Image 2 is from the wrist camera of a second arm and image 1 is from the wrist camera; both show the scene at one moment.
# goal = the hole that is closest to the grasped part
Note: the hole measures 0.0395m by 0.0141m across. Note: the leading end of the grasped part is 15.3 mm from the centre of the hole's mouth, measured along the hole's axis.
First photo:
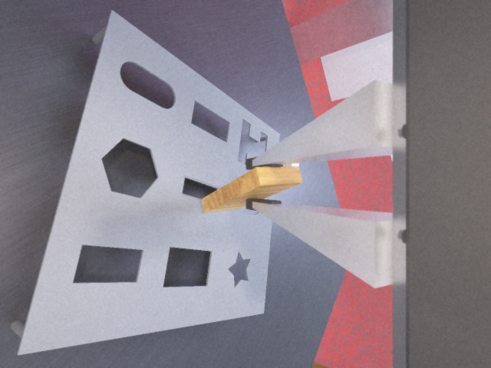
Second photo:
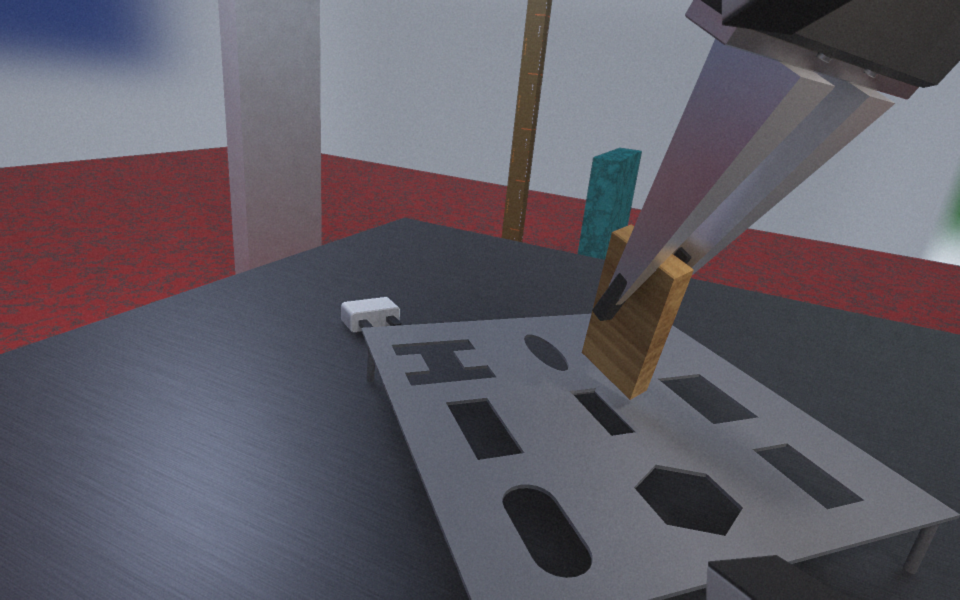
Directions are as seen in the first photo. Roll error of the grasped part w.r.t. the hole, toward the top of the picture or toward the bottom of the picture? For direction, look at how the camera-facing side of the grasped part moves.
Down
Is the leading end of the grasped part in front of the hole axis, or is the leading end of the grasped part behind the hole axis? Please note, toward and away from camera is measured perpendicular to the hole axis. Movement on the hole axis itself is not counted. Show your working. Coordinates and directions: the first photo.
The first photo: tip at (221, 204), hole at (201, 190)
The second photo: tip at (613, 371), hole at (603, 410)
Let g be the gap along the axis, d the offset away from the first photo's camera, and s the offset downward in the first photo
s ≈ 12.6 mm
In the first photo it looks 16.4 mm out along the axis: 0.68 g + 0.73 d - 0.03 s = 16.4
In the second photo it looks 1.2 mm across the axis (right is positive): -0.78 d + 0.63 s = 1.2
Solving: g = 15.4 mm, d = 8.6 mm
So: Behind
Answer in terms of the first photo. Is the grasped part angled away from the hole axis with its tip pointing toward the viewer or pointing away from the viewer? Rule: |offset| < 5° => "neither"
Away
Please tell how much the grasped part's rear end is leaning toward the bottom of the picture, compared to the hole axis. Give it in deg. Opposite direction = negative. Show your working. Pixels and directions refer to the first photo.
Tip at (221, 204)
50 mm back along its center line: (253, 188)
If it were straight, that would be at (268, 203)
The difference has a component of 15.5 px toward the top of the picture
At about 1.33 px/mm, that's 15.5 / 1.33 = 11.7 mm
Its rear end leans asin(11.7 / 50) = 14° that way, so its tip points toward the bottom of the picture
So: -14
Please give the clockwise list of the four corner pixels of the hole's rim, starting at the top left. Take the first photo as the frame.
(185, 177), (217, 188), (215, 202), (182, 193)
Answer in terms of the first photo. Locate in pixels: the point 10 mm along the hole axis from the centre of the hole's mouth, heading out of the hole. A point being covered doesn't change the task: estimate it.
(209, 190)
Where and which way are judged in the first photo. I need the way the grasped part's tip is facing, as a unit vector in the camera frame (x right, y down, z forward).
[-0.55, 0.29, 0.79]
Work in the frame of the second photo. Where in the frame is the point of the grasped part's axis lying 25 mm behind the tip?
(623, 339)
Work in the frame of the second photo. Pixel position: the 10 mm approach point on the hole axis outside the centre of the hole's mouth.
(606, 393)
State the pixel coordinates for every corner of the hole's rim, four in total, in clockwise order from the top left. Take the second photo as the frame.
(572, 392), (595, 389), (636, 430), (611, 434)
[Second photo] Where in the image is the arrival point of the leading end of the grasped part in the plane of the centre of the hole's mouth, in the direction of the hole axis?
(608, 396)
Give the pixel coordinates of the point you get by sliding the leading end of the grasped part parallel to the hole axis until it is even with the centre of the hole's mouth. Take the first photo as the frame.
(209, 204)
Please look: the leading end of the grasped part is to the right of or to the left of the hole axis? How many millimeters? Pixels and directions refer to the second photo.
Right, 1.2 mm
